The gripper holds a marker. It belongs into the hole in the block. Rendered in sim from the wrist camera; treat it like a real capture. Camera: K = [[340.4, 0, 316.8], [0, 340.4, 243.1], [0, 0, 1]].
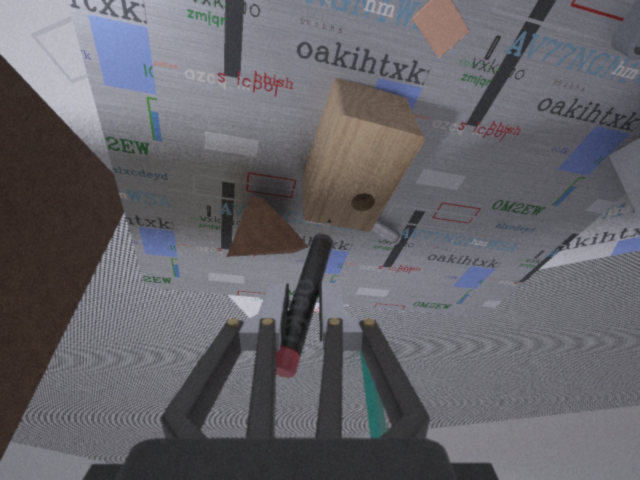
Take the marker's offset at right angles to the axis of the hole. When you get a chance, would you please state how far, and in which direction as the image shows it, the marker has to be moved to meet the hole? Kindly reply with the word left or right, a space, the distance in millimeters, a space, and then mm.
right 22.5 mm
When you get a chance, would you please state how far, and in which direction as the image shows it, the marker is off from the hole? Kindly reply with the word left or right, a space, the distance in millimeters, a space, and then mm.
left 22.5 mm
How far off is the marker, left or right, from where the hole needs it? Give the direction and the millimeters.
22.5 mm left
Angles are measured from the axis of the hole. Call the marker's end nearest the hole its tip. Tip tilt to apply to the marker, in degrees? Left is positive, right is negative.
+16°
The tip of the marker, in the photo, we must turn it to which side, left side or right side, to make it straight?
left
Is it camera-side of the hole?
No.
